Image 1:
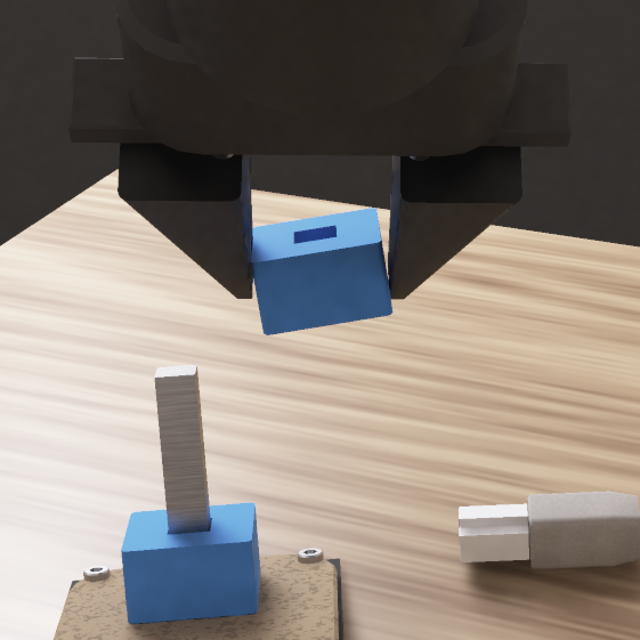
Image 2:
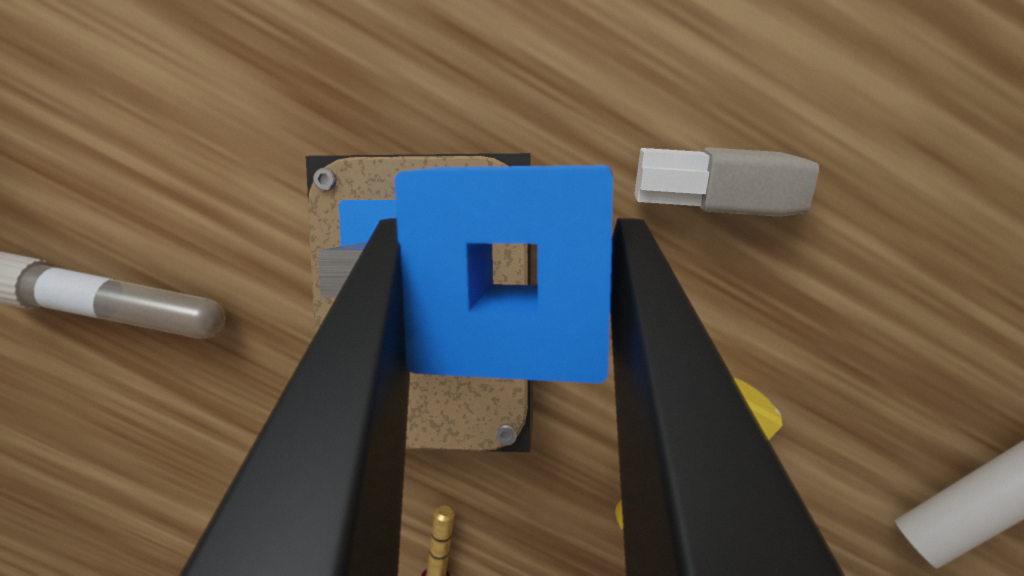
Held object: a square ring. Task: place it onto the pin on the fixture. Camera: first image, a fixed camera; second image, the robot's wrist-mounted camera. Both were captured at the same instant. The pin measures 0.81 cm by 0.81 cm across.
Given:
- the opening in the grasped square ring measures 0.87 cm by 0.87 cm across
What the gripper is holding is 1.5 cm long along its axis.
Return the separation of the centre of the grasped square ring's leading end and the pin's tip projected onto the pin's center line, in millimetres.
10 mm

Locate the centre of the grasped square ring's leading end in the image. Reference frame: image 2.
[521, 256]

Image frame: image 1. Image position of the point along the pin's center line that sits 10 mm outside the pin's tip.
[171, 322]

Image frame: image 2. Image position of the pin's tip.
[342, 274]

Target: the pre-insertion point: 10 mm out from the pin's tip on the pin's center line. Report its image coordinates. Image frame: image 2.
[317, 281]

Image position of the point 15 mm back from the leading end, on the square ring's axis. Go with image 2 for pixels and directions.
[502, 278]

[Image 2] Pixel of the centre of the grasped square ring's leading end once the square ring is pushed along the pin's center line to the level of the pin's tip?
[525, 250]

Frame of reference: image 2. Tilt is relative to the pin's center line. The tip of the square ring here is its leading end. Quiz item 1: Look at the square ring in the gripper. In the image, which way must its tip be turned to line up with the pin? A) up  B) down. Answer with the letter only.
B

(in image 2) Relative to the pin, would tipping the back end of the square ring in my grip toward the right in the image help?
Yes

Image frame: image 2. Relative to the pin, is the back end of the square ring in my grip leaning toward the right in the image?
No

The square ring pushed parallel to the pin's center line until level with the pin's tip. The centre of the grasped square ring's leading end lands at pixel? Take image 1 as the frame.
[331, 354]

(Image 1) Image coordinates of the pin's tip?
[175, 371]

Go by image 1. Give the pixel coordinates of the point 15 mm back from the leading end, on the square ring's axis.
[315, 236]

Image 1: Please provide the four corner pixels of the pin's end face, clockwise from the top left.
[157, 367], [197, 364], [194, 374], [154, 377]

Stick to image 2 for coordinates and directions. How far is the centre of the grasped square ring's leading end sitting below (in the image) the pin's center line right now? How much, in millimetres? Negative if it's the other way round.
-4

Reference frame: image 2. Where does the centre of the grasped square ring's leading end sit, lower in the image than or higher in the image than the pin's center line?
higher

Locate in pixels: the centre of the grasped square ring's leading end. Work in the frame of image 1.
[327, 305]
